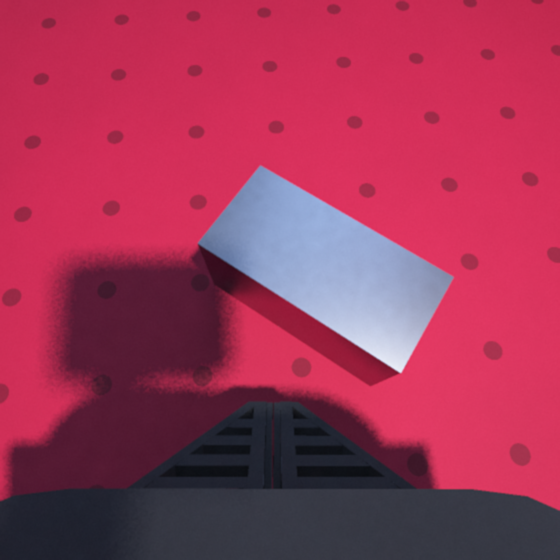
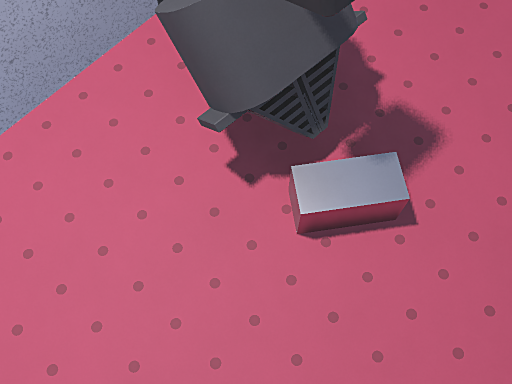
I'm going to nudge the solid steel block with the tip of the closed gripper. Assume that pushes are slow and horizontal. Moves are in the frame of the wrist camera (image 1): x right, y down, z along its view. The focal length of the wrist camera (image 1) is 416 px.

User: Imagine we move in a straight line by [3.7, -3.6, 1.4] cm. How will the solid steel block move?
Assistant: It slides, and turns counterclockwise by about 45° (seen from above).

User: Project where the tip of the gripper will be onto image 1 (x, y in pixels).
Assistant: [401, 280]

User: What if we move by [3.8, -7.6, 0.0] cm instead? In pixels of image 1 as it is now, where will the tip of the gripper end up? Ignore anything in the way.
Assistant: [423, 127]

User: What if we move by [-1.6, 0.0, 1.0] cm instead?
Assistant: [217, 411]

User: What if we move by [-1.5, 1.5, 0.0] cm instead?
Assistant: [213, 482]

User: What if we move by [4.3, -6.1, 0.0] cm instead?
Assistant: [442, 183]

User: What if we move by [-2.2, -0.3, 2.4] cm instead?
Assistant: [205, 386]

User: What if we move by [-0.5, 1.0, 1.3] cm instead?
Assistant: [257, 442]

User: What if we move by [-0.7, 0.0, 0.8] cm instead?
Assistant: [246, 413]
